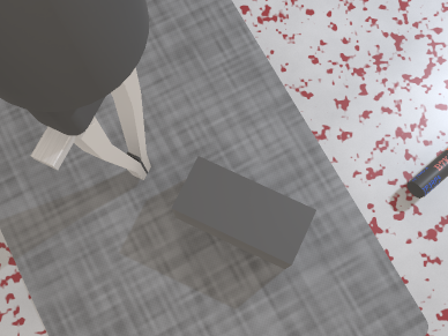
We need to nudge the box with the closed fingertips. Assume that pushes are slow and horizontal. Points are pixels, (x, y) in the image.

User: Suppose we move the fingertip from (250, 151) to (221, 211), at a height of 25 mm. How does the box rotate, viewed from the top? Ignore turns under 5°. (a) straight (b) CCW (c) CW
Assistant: b
